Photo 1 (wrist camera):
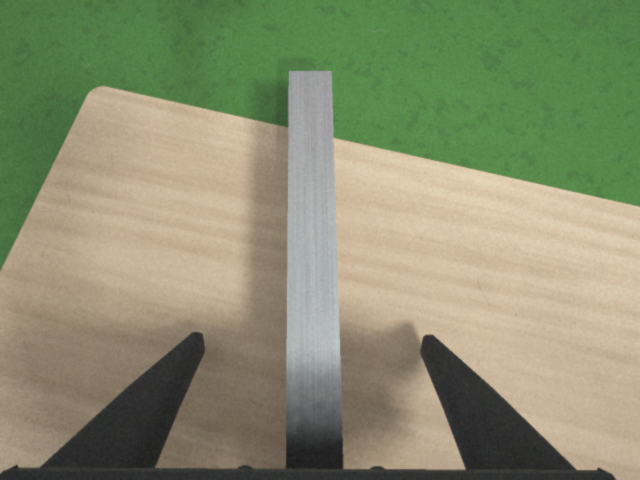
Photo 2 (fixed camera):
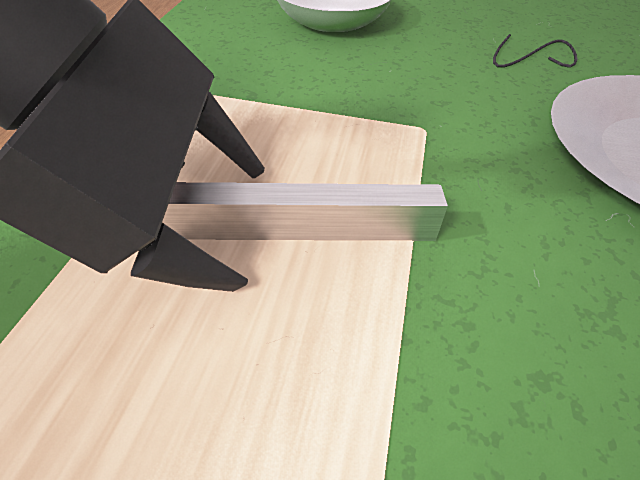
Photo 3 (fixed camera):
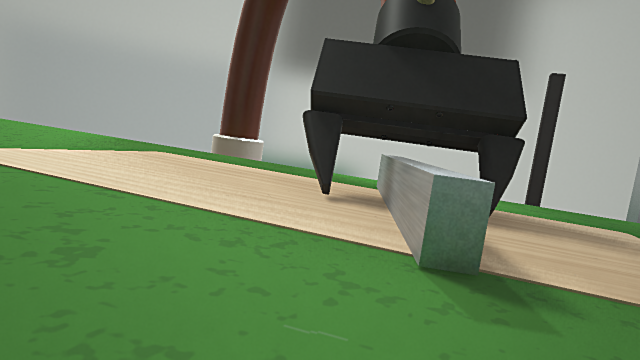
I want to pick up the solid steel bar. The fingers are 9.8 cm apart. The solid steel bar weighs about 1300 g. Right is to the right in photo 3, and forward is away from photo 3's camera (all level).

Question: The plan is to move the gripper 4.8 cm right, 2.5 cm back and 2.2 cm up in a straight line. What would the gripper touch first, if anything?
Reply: The solid steel bar
